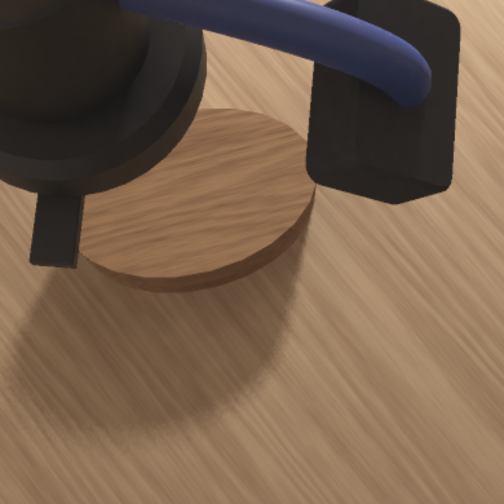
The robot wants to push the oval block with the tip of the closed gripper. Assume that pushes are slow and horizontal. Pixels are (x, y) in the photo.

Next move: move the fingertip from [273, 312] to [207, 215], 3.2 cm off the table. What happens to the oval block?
It slides along with almost no turn.
